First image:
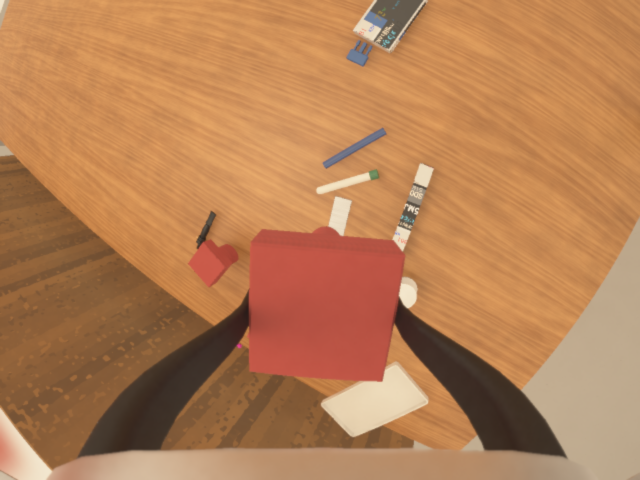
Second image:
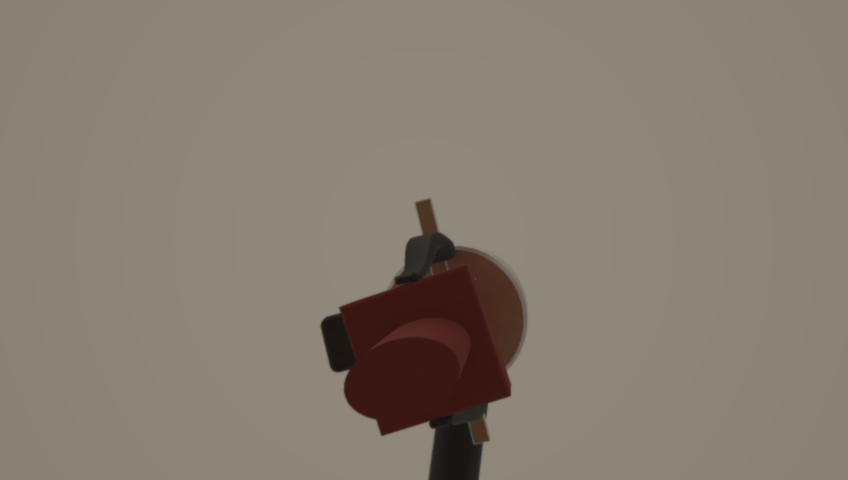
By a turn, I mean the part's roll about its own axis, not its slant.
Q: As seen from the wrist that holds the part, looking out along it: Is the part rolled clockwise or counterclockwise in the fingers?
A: clockwise
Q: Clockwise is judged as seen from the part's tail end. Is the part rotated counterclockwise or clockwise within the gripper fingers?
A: clockwise
